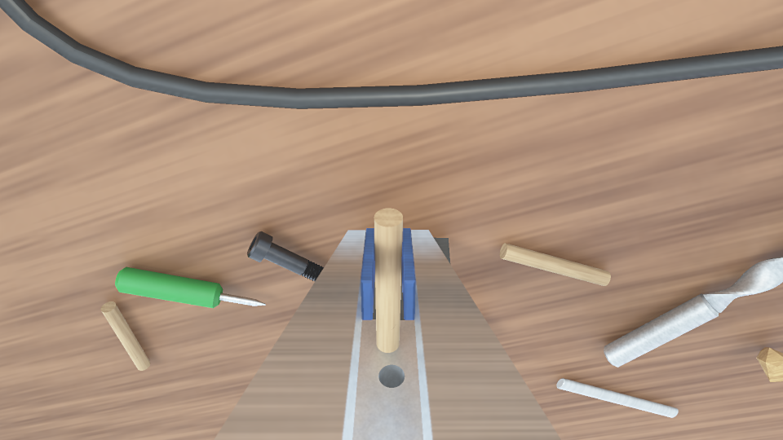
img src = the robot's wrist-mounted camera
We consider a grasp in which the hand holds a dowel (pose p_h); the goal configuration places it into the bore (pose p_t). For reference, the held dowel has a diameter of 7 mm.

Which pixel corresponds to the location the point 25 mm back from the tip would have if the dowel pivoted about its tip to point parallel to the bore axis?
(387, 288)
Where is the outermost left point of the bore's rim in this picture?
(378, 376)
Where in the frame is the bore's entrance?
(391, 376)
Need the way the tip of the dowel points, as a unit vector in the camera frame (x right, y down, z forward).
[-0.01, 0.75, 0.66]
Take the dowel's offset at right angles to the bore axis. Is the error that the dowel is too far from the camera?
Yes
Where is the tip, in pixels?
(387, 343)
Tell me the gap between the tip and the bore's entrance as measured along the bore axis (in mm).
0.2
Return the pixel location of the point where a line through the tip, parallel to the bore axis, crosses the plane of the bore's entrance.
(387, 343)
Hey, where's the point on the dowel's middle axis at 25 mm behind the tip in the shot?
(388, 288)
